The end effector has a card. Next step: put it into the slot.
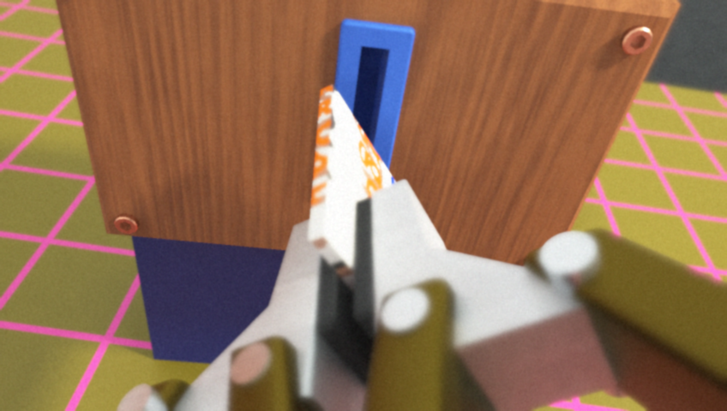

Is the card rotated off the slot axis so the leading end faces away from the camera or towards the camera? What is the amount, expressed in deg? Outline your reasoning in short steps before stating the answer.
If it were straight, the card would be seen about 34° from end-on
It's seen about 36° from end-on
Its rear end leans 36 - 34 = 2° away from the camera, so its leading end points towards the camera
So: 2 degrees towards
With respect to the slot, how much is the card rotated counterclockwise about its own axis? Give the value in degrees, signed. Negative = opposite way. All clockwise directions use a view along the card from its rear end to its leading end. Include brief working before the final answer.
Across its leading end, its midline runs from [358, 145] to [369, 140]
Matched to the slot, that would run from [357, 142] to [370, 144]
So it's rolled about 35° counterclockwise
So: 35
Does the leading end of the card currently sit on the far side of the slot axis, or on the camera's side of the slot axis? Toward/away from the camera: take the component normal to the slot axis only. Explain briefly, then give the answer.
Leading end at [363, 143], slot at [364, 120]
Gap along the axis ≈ 5.2 mm
Pushed straight in, it lands at [364, 126]
Its miss has a component of 5.9 px away from the camera
Scale that way ≈ 5.06 px/mm
Offset = 5.9 / 5.06 = 1.2 mm
So: Far side
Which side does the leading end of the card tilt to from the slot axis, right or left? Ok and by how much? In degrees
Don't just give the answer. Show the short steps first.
Leading end at [363, 143]
10 mm back along its center line: [364, 182]
If it were straight, that would be at [363, 180]
The difference has a component of 1.1 px right
At about 6.66 px/mm, that's 1.1 / 6.66 = 0.2 mm
Its rear end leans asin(0.2 / 10) = 1° that way, so its leading end points left
So: 1 degree left
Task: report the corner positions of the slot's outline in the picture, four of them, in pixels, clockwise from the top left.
[361, 45], [389, 49], [367, 183], [343, 180]
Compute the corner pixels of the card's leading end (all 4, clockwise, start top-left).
[320, 89], [332, 83], [401, 190], [390, 194]
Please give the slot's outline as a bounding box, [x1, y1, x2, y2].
[343, 45, 389, 183]
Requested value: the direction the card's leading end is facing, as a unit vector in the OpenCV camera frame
[-0.01, -0.67, 0.74]
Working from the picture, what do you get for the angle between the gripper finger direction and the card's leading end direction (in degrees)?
4
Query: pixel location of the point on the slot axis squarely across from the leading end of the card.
[364, 137]
